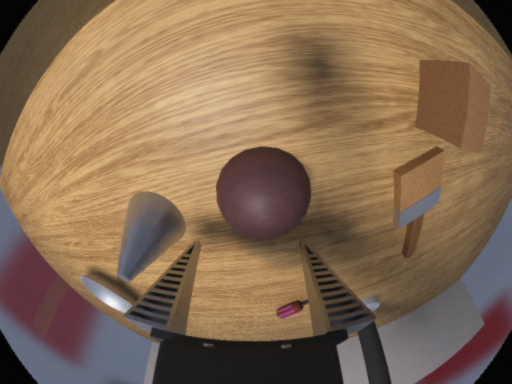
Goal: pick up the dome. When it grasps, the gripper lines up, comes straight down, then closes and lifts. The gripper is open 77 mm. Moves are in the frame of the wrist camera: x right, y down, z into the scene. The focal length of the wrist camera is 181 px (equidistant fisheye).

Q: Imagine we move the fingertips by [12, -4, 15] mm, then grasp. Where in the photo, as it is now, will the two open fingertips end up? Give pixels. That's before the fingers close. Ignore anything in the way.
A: [219, 234] and [309, 233]

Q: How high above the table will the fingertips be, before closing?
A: 12 mm

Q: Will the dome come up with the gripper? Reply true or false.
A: false
